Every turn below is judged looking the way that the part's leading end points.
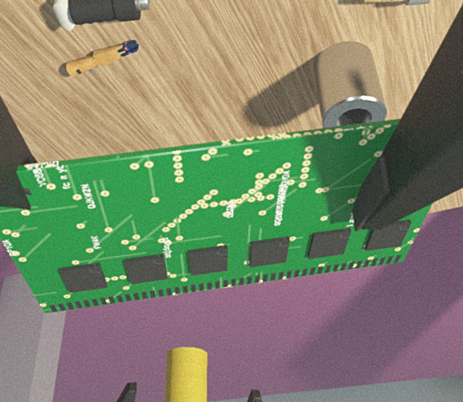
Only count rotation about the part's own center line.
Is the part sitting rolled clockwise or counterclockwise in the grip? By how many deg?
8° counterclockwise

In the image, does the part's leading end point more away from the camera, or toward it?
away
